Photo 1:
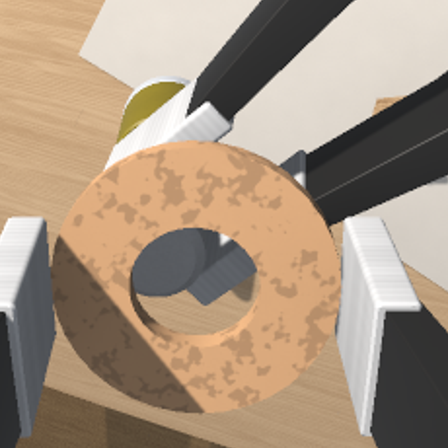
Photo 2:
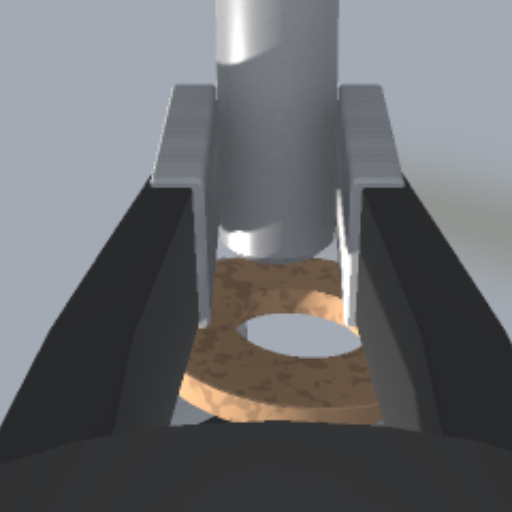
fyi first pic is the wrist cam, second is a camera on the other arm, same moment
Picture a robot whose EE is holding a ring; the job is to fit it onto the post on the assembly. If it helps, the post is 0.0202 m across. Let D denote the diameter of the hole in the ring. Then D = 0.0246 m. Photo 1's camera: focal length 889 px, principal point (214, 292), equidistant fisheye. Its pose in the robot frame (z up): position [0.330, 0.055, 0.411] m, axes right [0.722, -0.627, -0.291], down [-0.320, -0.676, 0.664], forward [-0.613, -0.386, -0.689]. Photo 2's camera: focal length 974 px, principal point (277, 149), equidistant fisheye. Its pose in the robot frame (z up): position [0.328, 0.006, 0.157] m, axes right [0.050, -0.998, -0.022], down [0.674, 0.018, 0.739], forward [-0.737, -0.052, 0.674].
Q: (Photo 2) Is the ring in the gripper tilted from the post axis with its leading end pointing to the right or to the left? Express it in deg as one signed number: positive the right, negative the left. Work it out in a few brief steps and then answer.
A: Leading end at (301, 321)
10 mm back along its center line: (295, 369)
If it were straight, that would be at (300, 369)
The difference has a component of 5.1 px to the left
At about 5.55 px/mm, that's 5.1 / 5.55 = 0.9 mm
Its rear end leans asin(0.9 / 10) = 5° that way, so its leading end points to the right
So: +5
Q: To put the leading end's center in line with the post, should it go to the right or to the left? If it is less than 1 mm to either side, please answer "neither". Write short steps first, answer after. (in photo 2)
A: Leading end at (301, 321), post at (277, 244)
Gap along the axis ≈ 11.5 mm
Pushed straight on, it lands at (302, 262)
Its miss has a component of 25.0 px to the right
Scale that way ≈ 5.75 px/mm
Offset = 25.0 / 5.75 = 4.3 mm
So: Left
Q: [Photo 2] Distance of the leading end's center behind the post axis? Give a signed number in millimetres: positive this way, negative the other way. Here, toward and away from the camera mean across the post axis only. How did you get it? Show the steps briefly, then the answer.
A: Photo 2: leading end at (301, 321), post at (277, 244)
Photo 1: leading end at (196, 278), post at (156, 259)
Let g be the gap along the axis, d the offset away from photo 2's camera, and s the offset to the right in photo 2
s ≈ 4.4 mm
In photo 2 it looks 13.5 mm out along the axis: 0.91 g - 0.42 d + 0.01 s = 13.5
In photo 1 it looks 3.0 mm out along the axis: 0.45 g + 0.67 d + 0.59 s = 3.0
Solving: g = 11.5 mm, d = -7.1 mm
So: -7.1
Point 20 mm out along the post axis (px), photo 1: (152, 307)
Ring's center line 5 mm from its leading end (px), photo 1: (194, 289)
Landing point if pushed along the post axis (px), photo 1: (196, 251)
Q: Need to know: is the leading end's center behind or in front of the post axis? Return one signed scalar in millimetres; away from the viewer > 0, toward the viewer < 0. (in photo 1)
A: -2.1
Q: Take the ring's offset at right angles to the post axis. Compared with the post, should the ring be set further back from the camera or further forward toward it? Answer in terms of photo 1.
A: Further back
